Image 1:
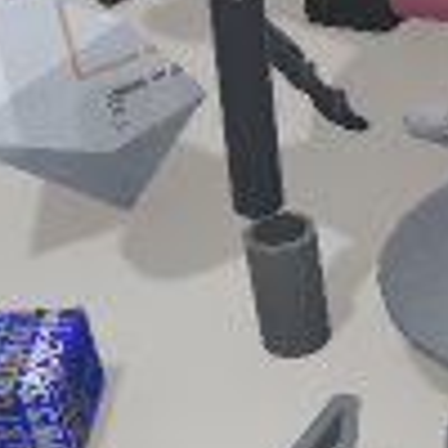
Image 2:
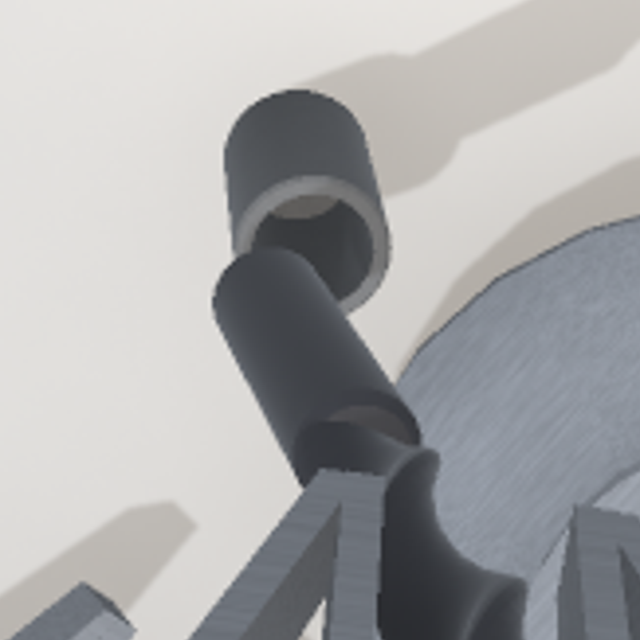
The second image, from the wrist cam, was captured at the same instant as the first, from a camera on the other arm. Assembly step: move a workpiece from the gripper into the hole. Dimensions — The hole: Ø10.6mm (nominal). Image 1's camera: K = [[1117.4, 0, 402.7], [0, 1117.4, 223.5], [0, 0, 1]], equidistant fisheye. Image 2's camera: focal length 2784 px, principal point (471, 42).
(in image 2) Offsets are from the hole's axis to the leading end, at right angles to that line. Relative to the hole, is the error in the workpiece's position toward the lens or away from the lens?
Away from the lens
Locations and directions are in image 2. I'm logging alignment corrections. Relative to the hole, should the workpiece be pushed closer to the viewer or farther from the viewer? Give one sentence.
It should be pushed closer to the viewer.
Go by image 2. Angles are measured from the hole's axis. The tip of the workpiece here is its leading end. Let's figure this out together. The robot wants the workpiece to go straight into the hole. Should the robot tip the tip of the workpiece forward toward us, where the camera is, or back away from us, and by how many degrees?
Forward toward us, 5 degrees.
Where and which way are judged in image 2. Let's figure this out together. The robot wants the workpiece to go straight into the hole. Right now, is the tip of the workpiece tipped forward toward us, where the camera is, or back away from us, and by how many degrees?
Back away from us, 5 degrees.
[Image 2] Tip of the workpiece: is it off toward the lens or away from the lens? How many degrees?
Away from the lens, 5°
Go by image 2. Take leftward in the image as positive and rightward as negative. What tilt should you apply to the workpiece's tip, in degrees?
-7°
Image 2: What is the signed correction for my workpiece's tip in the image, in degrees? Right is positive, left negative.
7°
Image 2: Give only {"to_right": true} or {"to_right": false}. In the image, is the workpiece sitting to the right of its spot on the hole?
{"to_right": false}
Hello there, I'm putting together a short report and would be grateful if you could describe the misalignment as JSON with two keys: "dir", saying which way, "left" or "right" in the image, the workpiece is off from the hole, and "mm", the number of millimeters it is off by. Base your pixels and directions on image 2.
{"dir": "left", "mm": 4.5}
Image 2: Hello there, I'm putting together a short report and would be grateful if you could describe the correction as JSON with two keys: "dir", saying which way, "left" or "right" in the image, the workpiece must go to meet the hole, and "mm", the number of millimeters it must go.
{"dir": "right", "mm": 4.5}
